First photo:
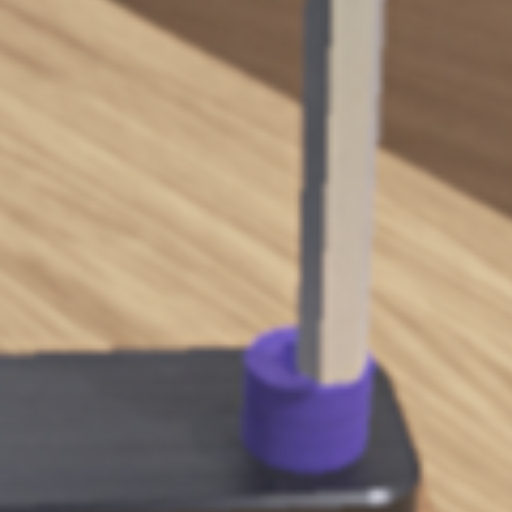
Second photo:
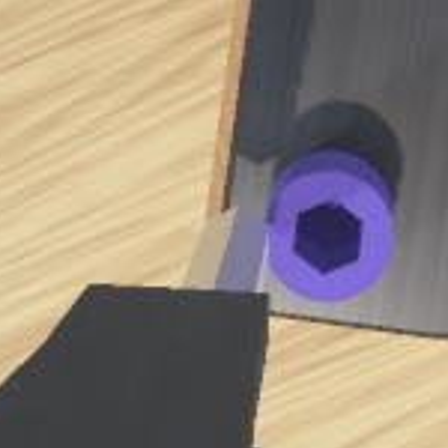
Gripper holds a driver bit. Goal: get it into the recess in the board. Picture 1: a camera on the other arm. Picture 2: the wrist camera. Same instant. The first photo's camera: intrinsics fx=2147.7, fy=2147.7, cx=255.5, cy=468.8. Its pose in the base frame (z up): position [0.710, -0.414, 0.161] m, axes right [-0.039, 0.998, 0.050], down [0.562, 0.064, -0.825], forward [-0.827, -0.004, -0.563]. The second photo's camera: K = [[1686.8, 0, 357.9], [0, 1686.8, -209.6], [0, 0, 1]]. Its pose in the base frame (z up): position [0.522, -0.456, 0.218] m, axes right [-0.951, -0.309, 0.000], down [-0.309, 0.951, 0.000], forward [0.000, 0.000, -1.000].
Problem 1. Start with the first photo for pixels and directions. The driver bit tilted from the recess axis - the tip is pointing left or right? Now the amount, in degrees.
2° right

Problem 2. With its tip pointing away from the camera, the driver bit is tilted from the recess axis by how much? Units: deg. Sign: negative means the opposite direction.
0

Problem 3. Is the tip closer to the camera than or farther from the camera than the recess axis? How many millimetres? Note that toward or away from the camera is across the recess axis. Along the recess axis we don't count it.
9.0 mm closer

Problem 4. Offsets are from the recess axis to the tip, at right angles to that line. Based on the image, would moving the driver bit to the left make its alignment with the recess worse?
No

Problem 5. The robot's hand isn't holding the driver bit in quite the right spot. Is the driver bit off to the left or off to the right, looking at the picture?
It's off to the right.

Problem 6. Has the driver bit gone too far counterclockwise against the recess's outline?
Yes
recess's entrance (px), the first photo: (309, 358)
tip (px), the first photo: (331, 369)
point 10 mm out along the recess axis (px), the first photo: (315, 277)
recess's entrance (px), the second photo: (328, 236)
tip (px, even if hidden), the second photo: (236, 240)
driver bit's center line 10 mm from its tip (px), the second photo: (230, 264)
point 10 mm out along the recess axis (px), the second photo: (326, 263)
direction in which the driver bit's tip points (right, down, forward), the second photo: [-0.01, 0.04, 1.00]
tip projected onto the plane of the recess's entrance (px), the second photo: (239, 229)
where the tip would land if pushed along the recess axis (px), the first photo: (328, 404)

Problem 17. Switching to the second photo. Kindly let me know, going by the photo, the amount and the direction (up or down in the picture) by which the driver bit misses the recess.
Up, 0.7 mm

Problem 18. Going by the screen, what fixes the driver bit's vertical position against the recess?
Bring it lower
